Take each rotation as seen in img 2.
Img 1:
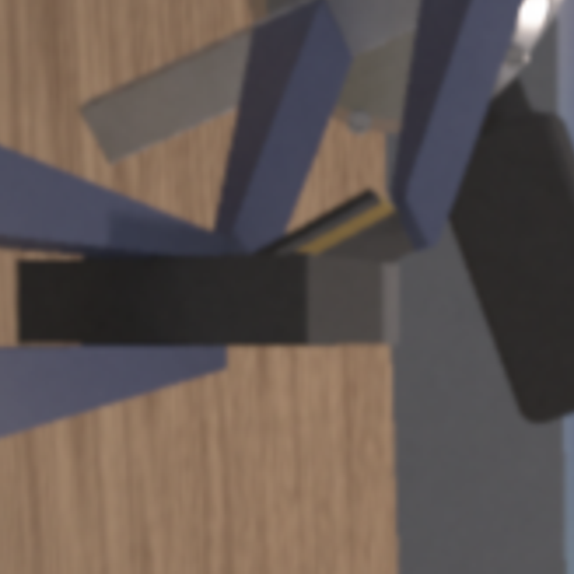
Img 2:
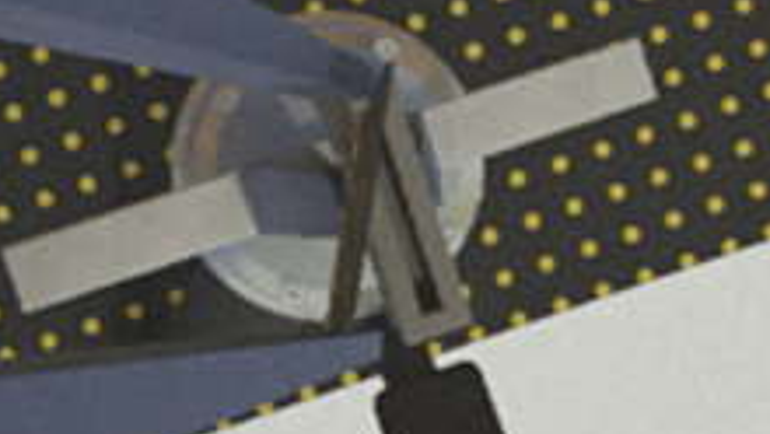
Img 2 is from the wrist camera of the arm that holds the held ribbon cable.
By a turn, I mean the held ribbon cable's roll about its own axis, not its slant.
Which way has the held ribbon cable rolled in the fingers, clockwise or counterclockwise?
clockwise
